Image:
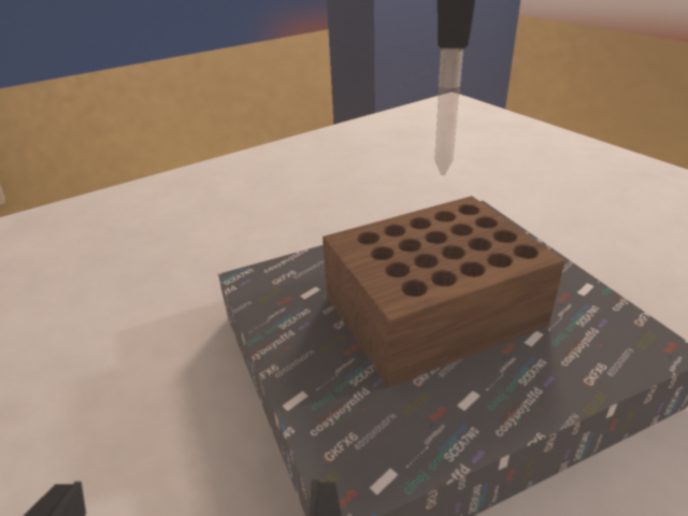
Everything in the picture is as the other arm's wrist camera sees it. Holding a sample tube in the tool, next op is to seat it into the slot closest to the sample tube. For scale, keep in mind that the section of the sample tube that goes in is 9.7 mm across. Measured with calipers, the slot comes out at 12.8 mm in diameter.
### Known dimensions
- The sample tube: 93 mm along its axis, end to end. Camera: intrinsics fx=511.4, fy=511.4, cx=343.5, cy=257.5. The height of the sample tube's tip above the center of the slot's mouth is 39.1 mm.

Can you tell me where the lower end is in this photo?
(442, 174)

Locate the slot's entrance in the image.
(435, 237)

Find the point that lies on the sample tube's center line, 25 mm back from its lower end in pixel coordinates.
(446, 128)

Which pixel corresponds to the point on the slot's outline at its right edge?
(447, 237)

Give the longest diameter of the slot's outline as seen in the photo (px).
23

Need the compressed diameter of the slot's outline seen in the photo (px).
12

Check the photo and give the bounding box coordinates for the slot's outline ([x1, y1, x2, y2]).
[424, 231, 447, 243]

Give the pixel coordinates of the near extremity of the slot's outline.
(435, 243)

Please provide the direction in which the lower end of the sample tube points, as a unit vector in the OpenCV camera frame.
[0.04, 0.82, 0.57]

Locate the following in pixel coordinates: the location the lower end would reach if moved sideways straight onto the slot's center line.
(440, 173)

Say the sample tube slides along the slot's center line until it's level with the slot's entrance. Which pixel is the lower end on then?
(438, 238)

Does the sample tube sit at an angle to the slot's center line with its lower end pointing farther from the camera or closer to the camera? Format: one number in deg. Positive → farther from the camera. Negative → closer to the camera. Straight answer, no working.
0

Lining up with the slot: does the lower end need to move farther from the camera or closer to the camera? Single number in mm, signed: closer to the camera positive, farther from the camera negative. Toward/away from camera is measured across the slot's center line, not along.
-0.9
